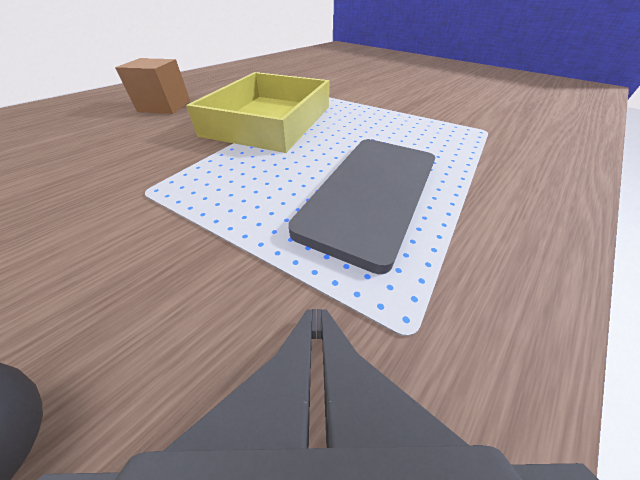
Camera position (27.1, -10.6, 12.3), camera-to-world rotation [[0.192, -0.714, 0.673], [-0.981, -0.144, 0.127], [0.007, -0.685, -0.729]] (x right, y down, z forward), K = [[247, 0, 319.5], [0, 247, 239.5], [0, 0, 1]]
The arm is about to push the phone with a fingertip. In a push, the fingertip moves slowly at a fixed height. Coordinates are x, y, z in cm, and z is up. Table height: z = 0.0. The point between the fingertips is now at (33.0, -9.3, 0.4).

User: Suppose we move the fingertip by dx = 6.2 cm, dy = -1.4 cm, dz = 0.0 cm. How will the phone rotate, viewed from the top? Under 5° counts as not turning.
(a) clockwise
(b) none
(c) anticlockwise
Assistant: b
